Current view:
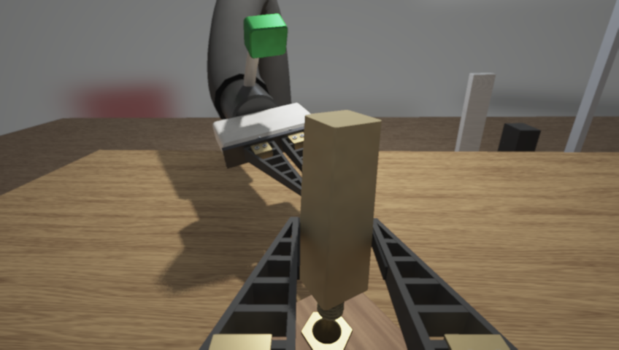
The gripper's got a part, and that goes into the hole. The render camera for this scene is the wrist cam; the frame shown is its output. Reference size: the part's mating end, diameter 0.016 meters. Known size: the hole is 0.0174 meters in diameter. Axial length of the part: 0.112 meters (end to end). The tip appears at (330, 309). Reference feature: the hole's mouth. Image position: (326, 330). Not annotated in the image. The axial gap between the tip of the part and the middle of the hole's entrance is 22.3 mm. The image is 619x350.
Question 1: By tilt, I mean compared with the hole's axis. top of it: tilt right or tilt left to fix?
left
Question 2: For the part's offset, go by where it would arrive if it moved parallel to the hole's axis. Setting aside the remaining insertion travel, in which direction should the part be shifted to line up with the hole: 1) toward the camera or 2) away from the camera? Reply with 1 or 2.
2
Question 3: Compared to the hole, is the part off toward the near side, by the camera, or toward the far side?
Toward the near side, 4.1 mm.
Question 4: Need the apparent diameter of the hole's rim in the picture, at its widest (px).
28
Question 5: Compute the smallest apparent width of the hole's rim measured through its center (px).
25
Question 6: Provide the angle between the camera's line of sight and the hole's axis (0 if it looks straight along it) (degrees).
38
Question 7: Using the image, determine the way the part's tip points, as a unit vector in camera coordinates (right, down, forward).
[-0.02, 0.92, 0.39]
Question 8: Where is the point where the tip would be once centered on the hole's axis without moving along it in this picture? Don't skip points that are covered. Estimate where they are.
(327, 303)
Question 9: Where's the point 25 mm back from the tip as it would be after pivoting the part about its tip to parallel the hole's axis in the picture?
(330, 276)
